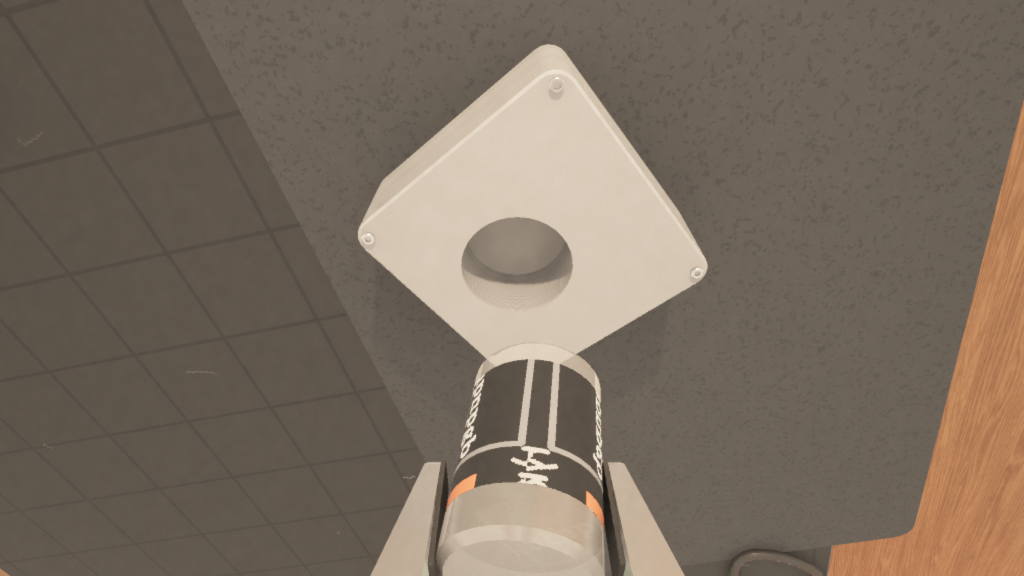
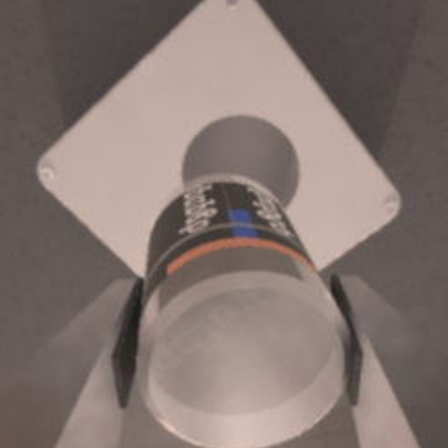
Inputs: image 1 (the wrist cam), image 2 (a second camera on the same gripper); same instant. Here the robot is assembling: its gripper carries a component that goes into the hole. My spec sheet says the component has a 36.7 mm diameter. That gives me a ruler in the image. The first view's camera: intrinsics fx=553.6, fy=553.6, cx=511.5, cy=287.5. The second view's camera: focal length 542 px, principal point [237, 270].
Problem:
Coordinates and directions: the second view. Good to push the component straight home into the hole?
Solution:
Not yet. Swing the component's back end 6° to the left, pivoting on its leading end. Move the component 6 mm to the right. Then slide it straight in.
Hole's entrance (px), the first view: [517, 267]
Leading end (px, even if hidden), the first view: [537, 384]
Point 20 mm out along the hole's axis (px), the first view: [517, 296]
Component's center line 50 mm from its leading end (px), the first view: [521, 545]
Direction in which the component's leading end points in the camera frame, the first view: [0.11, -0.58, 0.81]
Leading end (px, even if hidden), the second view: [219, 240]
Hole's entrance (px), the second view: [240, 175]
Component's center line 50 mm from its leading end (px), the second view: [242, 347]
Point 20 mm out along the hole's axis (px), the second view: [241, 193]
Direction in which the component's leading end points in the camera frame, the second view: [-0.11, -0.44, 0.89]
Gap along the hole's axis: 62 mm
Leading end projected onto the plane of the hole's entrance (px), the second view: [224, 169]
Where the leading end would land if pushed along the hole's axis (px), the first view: [531, 272]
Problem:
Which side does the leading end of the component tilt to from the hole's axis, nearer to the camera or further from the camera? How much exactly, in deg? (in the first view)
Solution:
Nearer, 1°
